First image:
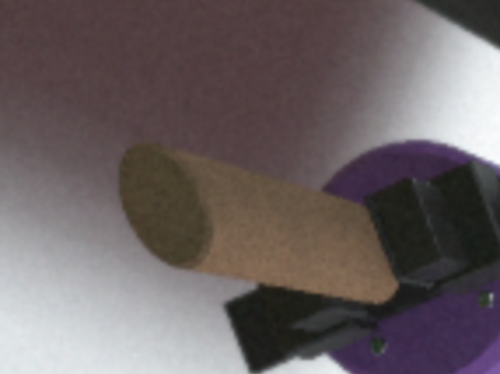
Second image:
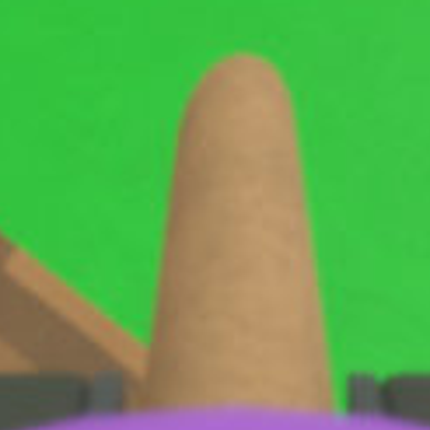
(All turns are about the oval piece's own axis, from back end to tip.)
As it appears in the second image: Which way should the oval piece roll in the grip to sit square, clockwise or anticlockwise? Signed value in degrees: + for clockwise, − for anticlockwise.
-8

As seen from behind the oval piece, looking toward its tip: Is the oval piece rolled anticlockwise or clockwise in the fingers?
Clockwise

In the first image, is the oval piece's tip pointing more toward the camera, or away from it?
Toward

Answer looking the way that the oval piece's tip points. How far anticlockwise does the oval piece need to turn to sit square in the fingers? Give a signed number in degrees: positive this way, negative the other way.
8

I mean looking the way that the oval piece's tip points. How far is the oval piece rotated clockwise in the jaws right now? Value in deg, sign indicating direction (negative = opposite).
8
